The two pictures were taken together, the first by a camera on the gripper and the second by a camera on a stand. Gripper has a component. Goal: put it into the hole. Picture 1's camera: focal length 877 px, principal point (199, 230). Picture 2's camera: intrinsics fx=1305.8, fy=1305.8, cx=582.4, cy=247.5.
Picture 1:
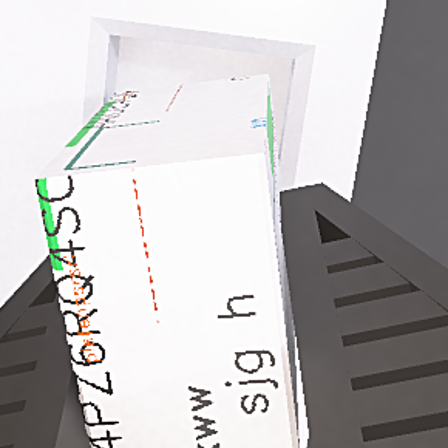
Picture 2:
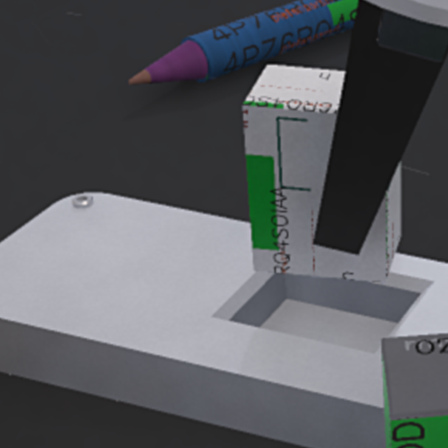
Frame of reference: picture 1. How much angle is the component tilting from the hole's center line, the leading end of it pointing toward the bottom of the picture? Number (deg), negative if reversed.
-2.0

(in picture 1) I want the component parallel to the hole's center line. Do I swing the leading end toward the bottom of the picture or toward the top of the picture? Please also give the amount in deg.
down, 2.0°

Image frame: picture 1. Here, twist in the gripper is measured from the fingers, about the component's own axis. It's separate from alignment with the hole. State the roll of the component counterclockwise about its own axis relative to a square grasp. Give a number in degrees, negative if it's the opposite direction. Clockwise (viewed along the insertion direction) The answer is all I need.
-6.6

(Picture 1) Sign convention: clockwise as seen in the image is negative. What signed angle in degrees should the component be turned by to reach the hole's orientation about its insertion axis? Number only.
-14.6
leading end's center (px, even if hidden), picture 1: (207, 191)
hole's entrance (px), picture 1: (185, 173)
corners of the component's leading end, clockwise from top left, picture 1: (121, 96), (264, 78), (288, 281), (154, 294)
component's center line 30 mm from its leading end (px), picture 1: (178, 301)
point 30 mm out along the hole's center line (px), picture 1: (153, 255)
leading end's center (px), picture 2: (329, 254)
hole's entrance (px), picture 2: (325, 298)
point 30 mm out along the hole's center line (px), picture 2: (316, 158)
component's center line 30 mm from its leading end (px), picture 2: (325, 111)
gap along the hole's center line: 8 mm
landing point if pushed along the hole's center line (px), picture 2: (331, 289)
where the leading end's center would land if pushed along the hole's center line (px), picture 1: (211, 174)
